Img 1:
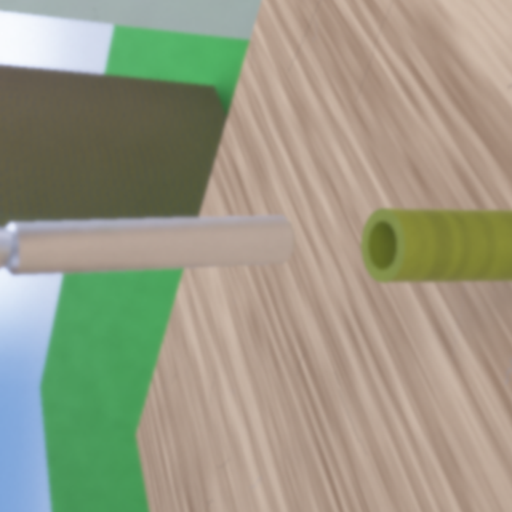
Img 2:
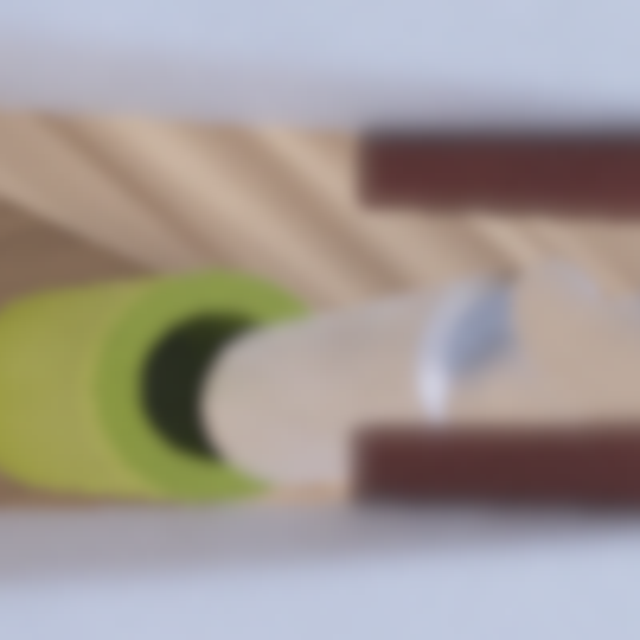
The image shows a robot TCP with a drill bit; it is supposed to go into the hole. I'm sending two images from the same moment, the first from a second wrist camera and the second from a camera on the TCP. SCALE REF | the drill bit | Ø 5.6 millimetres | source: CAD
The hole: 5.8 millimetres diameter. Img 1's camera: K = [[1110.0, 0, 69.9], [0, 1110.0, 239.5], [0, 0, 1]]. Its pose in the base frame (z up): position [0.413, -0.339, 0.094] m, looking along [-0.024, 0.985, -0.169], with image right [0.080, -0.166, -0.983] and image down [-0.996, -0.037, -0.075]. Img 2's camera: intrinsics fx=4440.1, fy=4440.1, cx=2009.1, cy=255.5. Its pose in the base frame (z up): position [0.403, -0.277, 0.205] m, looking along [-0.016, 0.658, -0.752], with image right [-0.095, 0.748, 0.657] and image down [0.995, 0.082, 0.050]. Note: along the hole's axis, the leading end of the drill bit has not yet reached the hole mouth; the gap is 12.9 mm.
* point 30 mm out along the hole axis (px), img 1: (145, 245)
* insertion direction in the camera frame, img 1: [0.95, 0.00, 0.32]
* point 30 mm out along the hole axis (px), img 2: (402, 382)
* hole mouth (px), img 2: (218, 386)
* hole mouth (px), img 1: (382, 245)
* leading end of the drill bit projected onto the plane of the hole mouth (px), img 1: (382, 239)
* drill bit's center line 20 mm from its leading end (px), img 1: (120, 245)
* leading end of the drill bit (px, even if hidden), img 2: (286, 405)
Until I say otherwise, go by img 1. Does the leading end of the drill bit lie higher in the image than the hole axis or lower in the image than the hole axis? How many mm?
1 mm higher
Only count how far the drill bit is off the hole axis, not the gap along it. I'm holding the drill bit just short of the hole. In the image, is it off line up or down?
up
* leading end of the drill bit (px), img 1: (285, 239)
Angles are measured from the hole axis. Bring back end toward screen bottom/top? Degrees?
Toward screen top, 2°
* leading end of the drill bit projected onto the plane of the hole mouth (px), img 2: (214, 405)
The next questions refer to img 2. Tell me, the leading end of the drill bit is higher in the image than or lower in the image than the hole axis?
lower
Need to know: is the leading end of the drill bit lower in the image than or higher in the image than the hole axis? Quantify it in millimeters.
1 mm lower
